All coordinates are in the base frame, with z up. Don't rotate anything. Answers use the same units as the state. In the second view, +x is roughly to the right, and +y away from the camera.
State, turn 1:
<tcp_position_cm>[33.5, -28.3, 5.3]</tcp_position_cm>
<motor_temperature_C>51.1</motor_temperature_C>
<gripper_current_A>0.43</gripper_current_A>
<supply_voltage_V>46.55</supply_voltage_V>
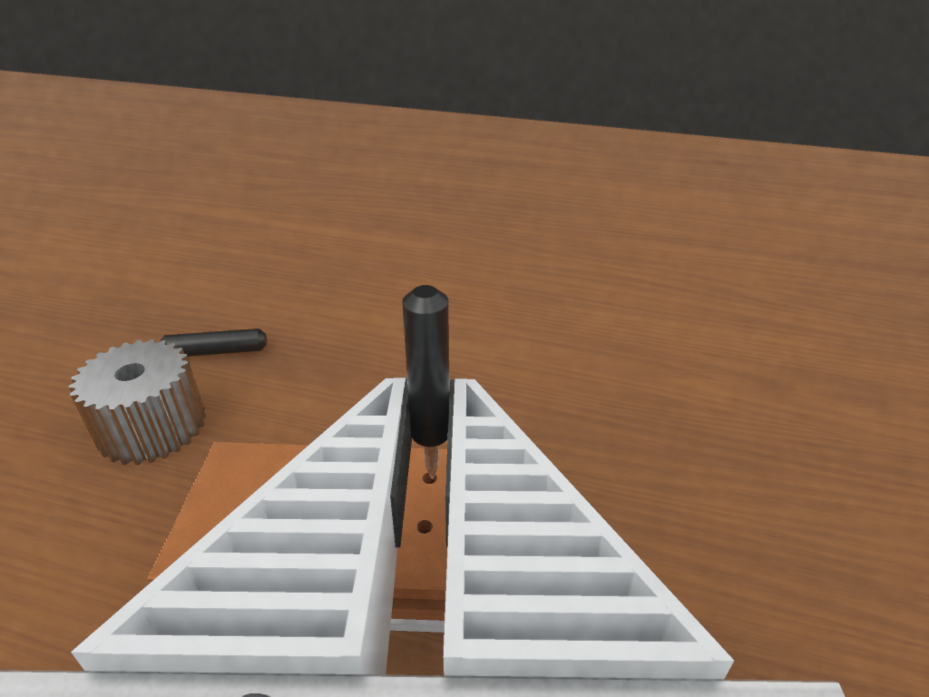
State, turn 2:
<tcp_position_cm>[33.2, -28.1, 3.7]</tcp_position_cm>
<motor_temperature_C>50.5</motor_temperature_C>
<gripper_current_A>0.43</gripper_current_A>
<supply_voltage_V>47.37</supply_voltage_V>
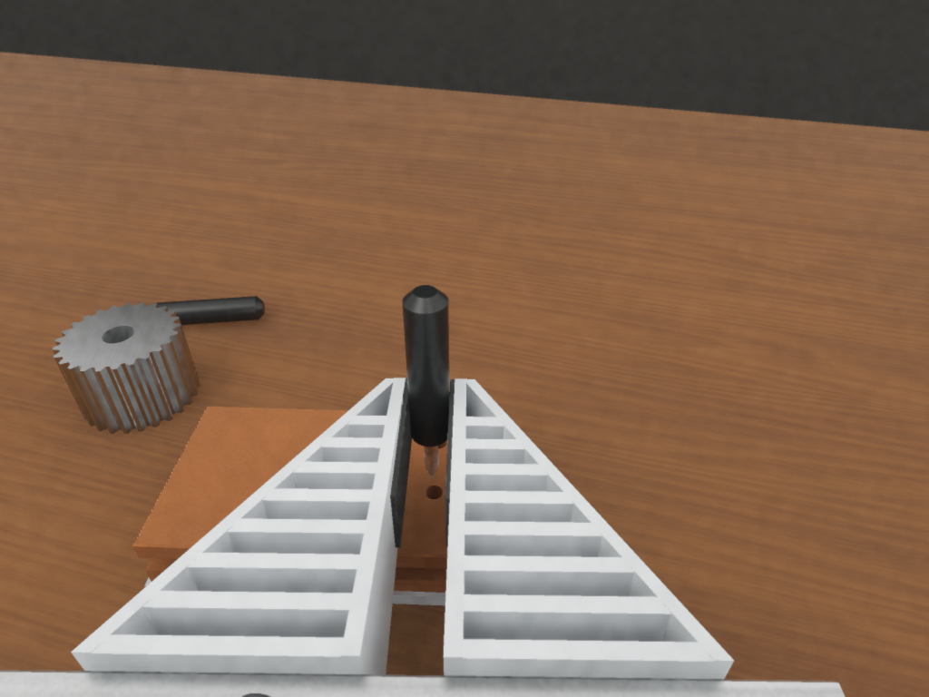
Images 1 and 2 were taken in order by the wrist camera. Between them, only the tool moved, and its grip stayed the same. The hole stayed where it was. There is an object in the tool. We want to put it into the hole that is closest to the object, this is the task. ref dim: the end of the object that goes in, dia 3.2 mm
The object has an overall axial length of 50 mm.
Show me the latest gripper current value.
0.43 A
